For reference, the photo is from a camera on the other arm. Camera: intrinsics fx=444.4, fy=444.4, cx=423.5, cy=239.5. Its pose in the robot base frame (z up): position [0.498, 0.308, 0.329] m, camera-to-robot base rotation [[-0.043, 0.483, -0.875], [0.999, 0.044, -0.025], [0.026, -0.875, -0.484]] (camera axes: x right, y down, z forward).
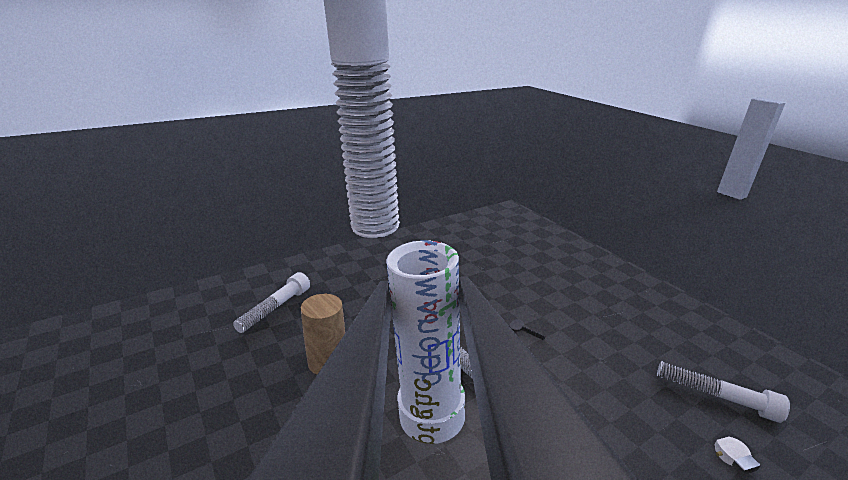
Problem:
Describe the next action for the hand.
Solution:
Tilt the grasped fastener's tail end 2.4° away from the viewer, pivoting on its tip. Move the grasped fastener 14.1 mm to the right and 10.4 mm toward the viewer. Then guide it straight in.
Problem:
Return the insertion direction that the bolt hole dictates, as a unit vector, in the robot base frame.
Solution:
[0.00, 0.08, -1.00]
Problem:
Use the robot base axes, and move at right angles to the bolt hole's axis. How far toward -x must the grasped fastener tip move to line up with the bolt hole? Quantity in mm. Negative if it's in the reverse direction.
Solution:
-8.4
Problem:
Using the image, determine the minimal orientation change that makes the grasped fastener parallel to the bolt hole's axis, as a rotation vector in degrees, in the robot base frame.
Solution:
[2, -2, 0]
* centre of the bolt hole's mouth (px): (422, 257)
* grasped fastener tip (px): (375, 226)
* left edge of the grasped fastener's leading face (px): (353, 228)
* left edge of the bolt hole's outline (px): (396, 259)
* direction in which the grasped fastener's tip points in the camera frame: [0.02, 0.86, 0.52]
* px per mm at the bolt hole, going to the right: 3.2
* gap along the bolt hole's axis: 7.1 mm
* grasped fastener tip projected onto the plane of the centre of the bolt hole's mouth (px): (377, 245)
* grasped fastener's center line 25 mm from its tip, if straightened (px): (366, 152)
